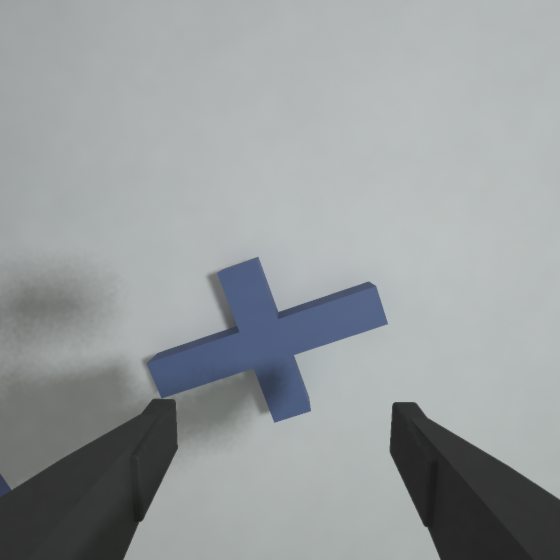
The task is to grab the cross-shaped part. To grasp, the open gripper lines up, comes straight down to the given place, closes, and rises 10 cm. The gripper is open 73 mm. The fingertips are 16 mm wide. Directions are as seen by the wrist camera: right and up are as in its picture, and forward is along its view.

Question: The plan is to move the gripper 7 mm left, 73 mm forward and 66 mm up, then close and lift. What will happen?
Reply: A finger catches its edge, and pushes it aside.

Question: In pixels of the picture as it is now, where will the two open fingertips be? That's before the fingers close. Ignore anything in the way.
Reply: [205, 252] and [335, 252]

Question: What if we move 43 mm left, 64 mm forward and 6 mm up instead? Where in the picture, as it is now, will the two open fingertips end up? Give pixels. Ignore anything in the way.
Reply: [134, 362] and [270, 363]

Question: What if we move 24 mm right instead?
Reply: [248, 424] and [462, 427]

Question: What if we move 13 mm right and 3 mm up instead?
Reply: [213, 415] and [427, 418]

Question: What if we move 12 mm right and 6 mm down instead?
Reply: [211, 441] and [424, 444]
